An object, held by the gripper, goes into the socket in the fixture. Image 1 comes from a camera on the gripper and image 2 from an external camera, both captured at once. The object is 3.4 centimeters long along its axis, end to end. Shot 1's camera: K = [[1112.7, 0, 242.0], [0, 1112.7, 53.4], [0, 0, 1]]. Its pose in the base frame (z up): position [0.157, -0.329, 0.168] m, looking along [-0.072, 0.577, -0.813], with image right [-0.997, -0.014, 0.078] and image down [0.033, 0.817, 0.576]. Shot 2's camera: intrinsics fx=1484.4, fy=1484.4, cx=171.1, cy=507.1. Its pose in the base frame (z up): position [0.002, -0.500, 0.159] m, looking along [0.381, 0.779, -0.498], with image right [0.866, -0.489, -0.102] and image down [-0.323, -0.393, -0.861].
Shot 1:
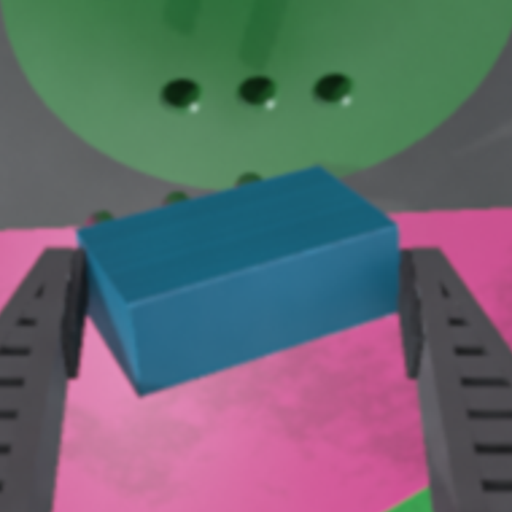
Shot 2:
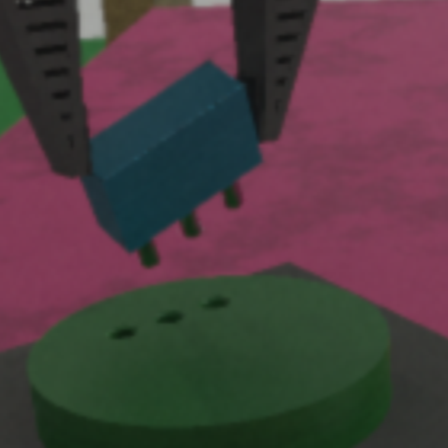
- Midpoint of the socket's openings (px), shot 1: x=258, y=93
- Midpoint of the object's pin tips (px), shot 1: x=176, y=205
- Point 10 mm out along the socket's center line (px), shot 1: x=264, y=134
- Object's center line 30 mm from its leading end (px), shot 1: x=259, y=294
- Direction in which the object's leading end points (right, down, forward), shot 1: [-0.41, -0.26, 0.88]
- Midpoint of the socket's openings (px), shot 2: x=168, y=317
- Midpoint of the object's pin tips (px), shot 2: x=192, y=231
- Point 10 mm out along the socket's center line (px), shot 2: x=164, y=275
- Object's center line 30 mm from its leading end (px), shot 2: x=161, y=133
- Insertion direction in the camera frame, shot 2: [0.10, 0.86, 0.50]
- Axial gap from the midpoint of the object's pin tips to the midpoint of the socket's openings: 14.0 mm
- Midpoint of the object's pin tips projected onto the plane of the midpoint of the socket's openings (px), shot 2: x=198, y=288
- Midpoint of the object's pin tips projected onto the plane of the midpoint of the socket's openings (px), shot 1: x=173, y=145
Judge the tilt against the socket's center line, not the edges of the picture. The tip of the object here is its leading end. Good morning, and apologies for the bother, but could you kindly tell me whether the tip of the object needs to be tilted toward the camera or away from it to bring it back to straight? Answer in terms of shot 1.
Toward
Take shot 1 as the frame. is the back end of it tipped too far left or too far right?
right
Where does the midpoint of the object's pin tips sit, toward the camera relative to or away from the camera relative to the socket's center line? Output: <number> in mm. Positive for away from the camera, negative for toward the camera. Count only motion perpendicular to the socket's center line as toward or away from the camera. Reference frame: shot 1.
8.9
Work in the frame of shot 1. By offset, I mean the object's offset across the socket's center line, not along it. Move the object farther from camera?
No
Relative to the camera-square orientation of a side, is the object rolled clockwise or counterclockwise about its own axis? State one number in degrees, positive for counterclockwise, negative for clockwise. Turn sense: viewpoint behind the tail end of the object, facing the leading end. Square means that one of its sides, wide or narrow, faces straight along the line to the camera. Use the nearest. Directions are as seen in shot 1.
-33
